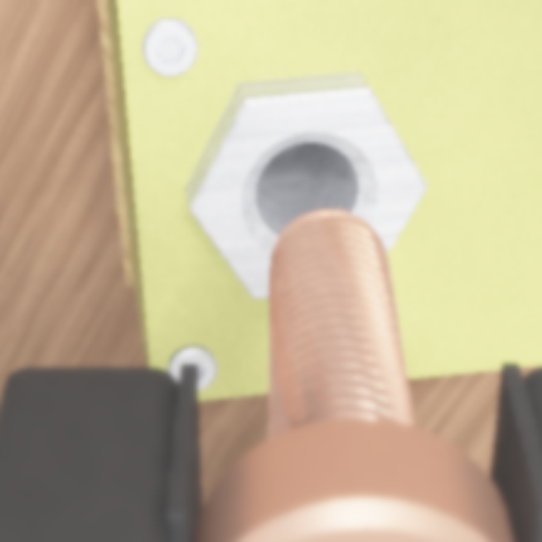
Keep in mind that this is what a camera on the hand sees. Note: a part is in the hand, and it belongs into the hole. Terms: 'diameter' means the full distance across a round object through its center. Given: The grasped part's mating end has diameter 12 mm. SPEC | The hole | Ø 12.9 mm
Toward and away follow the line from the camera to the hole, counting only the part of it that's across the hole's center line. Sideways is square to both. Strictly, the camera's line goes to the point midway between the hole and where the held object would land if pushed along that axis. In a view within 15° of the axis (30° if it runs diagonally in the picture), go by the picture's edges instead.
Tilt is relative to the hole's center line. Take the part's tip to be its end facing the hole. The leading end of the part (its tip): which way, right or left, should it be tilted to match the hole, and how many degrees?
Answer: Left, 8°
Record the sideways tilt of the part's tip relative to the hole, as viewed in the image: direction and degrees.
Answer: Right, 8°
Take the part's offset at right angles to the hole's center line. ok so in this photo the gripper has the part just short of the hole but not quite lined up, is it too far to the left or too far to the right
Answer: too far to the left
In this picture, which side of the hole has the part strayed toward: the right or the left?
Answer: It has strayed toward the left.
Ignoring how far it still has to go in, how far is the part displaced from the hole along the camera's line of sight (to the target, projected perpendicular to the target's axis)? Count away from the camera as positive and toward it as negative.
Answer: -11 mm
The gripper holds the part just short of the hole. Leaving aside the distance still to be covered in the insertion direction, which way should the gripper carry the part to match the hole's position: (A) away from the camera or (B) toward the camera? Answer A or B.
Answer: A
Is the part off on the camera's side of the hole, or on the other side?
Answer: the camera's side
